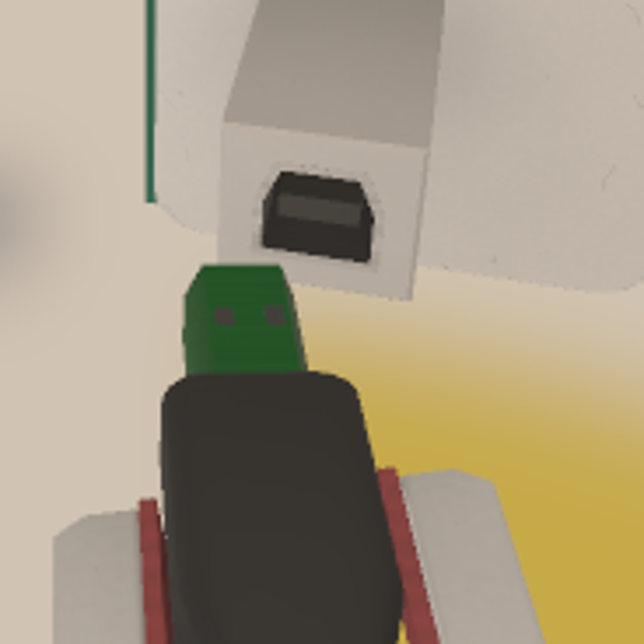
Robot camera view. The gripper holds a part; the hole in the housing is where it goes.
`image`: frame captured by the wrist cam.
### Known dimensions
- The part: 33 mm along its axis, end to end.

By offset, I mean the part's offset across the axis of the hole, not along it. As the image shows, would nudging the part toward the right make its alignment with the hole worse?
No
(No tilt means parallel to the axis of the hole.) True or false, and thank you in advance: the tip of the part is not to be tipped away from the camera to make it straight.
True
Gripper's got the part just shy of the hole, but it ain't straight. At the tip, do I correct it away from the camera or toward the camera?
Toward
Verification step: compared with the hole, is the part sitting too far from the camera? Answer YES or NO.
YES
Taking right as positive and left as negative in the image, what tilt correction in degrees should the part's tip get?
15°
